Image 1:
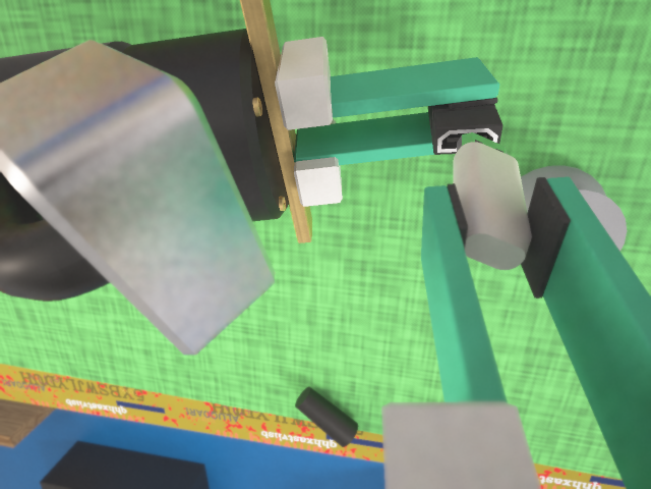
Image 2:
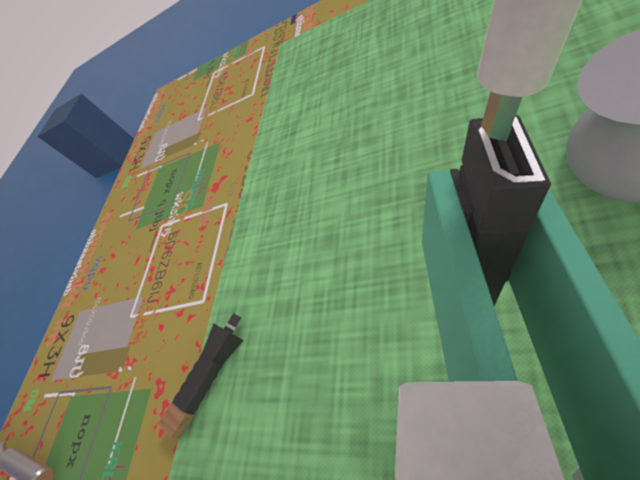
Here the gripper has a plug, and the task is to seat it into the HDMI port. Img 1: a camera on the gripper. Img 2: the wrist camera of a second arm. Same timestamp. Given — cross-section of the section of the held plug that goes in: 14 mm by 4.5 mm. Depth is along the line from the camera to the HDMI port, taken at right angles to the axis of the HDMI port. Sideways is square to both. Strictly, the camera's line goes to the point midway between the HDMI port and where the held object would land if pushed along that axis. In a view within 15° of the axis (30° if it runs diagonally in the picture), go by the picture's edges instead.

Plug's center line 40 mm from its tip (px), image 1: [491, 243]
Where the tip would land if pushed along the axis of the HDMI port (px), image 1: [481, 136]
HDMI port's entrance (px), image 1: [467, 140]
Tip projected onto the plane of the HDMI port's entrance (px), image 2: [495, 135]
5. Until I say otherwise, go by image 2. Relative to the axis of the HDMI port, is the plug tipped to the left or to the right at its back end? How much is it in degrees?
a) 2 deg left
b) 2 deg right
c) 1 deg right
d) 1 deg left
b
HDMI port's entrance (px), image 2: [507, 147]
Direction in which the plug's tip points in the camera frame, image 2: [0.13, 0.52, 0.84]
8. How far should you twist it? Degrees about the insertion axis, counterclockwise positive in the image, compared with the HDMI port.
+25
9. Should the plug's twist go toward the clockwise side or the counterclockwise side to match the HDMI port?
counterclockwise
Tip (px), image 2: [501, 110]
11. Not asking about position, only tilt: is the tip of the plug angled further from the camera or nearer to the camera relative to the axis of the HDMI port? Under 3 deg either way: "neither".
Further
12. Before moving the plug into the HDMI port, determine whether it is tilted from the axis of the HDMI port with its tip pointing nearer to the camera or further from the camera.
Further
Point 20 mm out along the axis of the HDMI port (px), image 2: [545, 27]
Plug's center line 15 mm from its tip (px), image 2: [530, 22]
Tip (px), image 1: [483, 145]
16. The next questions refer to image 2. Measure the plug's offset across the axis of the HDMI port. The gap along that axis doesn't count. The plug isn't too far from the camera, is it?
Yes, it is.
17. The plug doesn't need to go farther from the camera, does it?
No, it doesn't.
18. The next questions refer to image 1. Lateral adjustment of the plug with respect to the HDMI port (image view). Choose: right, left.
Left
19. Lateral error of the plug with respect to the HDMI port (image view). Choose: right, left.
Right
